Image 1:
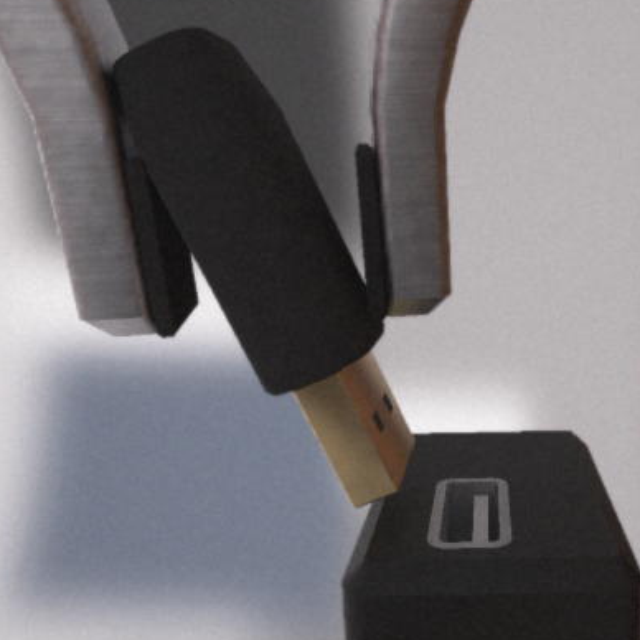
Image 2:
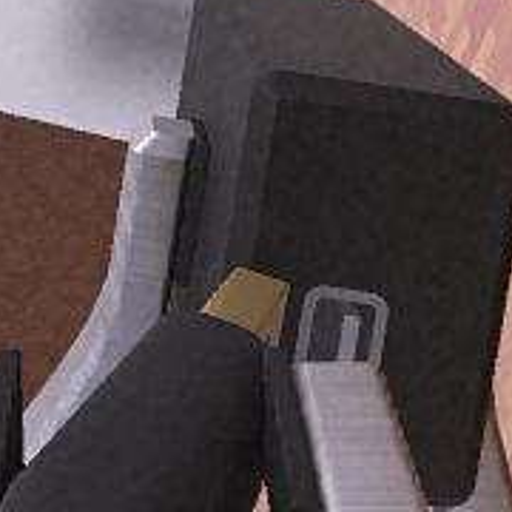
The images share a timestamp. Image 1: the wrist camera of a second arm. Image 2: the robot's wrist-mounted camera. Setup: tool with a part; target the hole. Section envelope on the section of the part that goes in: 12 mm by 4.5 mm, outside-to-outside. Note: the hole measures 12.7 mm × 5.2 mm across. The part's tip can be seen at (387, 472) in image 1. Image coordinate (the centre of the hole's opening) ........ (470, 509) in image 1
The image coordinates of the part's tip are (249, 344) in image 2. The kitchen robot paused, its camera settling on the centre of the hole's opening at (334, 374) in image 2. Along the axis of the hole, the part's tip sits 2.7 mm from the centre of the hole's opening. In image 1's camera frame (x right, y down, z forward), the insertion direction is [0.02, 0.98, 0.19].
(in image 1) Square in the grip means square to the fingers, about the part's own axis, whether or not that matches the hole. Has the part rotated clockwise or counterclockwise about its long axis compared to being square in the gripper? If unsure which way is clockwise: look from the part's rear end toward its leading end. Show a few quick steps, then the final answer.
Across its leading end, its midline runs from (366, 481) to (409, 464)
Square in the fingers, that would run from (366, 483) to (409, 462)
So it's rolled about 12° clockwise
Answer: clockwise

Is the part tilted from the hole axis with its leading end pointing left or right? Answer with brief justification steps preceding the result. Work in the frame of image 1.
Leading end at (387, 472)
30 mm back along its center line: (238, 178)
If it were straight, that would be at (372, 148)
The difference has a component of 135.9 px left
At about 11.7 px/mm, that's 135.9 / 11.7 = 11.6 mm
Its rear end leans asin(11.6 / 30) = 23° that way, so its leading end points right
Answer: right

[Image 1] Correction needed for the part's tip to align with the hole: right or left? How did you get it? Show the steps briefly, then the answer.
Leading end at (387, 472), hole at (470, 509)
Gap along the axis ≈ 2.7 mm
Pushed straight in, it lands at (389, 499)
Its miss has a component of 81.3 px left
Scale that way ≈ 10.64 px/mm
Offset = 81.3 / 10.64 = 7.6 mm
Answer: right

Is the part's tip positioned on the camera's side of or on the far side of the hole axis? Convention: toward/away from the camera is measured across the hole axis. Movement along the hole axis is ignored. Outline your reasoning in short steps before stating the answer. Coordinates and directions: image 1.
Image 1: leading end at (387, 472), hole at (470, 509)
Image 2: leading end at (249, 344), hole at (334, 374)
Let g be the gap along the axis, d the offset away from image 1's camera, and s the offset to the right in image 1
s ≈ -7.6 mm
In image 1 it looks 3.6 mm out along the axis: 0.91 g + 0.42 d + 0.03 s = 3.6
In image 2 it looks -4.3 mm out along the axis: 0.47 g - 0.79 d + 0.38 s = -4.3
Solving: g = 2.7 mm, d = 3.4 mm
Answer: far side

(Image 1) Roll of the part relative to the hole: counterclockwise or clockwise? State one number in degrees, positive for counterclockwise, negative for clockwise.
-2

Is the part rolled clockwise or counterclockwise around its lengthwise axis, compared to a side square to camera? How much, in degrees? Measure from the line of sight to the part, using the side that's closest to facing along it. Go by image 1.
clockwise, 19°
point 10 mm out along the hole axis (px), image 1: (468, 405)
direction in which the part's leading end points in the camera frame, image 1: [0.40, 0.89, 0.20]
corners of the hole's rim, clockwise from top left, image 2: (316, 296), (377, 305), (352, 452), (292, 443)
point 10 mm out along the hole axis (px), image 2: (361, 440)
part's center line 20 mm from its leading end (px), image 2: (167, 466)
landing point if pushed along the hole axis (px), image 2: (245, 329)

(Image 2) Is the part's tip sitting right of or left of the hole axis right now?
left

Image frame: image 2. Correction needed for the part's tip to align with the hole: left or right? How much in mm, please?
right, 5.8 mm
